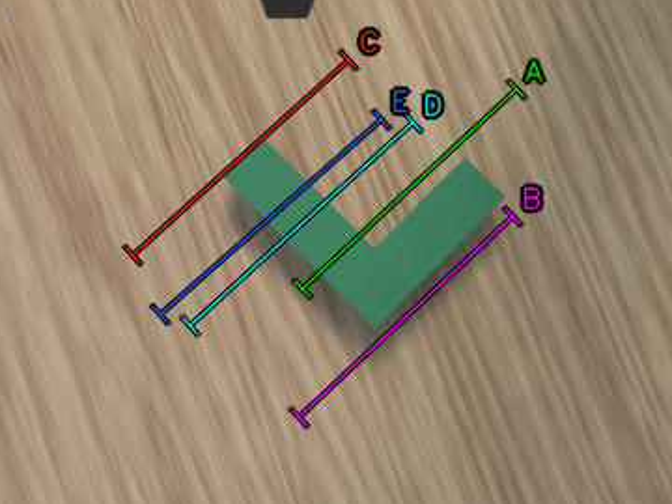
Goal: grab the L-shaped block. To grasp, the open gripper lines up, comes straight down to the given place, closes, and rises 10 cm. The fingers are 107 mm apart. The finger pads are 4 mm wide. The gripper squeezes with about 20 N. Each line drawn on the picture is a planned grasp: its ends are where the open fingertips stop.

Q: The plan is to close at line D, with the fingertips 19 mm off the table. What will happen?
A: It's held firmly, and lifts cleanly.
